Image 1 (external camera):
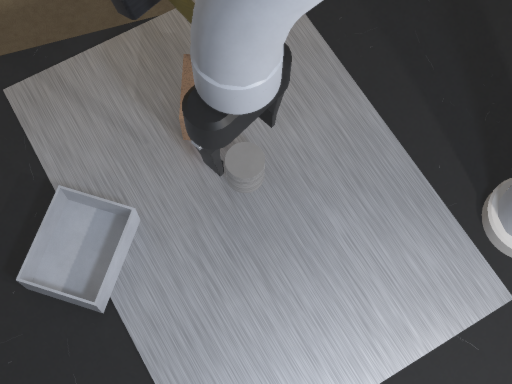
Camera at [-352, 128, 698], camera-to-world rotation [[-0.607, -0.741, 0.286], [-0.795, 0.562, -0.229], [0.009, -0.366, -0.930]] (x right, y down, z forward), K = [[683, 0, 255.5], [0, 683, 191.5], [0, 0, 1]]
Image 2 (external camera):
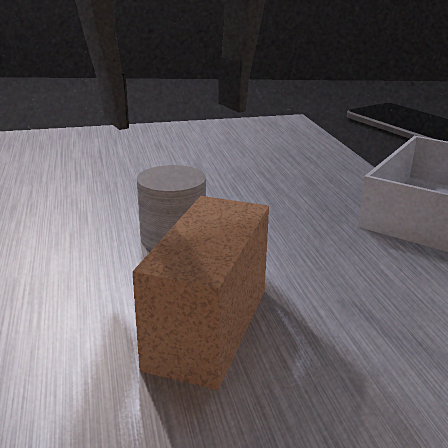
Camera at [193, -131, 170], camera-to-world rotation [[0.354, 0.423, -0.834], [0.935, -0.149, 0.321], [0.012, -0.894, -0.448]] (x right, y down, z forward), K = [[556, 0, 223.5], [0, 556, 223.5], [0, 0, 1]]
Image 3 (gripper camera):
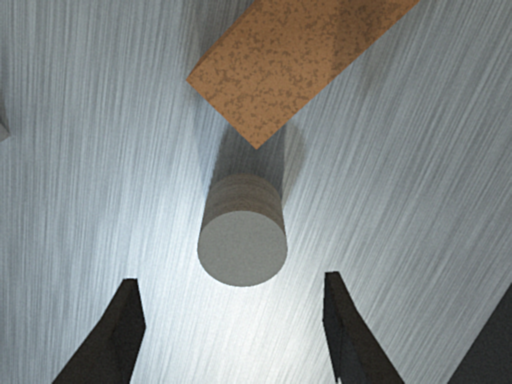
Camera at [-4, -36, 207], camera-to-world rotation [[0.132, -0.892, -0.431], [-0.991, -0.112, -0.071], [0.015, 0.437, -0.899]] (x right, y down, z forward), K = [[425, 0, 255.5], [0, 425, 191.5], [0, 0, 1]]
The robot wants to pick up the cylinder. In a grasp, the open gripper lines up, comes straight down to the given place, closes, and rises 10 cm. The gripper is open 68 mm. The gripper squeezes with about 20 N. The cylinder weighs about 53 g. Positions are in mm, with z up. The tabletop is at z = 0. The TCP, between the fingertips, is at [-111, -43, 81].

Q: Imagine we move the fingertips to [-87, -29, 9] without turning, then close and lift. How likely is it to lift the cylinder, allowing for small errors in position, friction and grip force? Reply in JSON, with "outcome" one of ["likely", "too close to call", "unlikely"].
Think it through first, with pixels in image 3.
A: Open fingertips: [146, 166] and [282, 162]
Their height above the table: 9 mm
Way in: clear.
The fingers overlap it by 32 mm from their tips.
They only catch its edge, so the first finger pushes it aside.
Answer: {"outcome": "unlikely"}
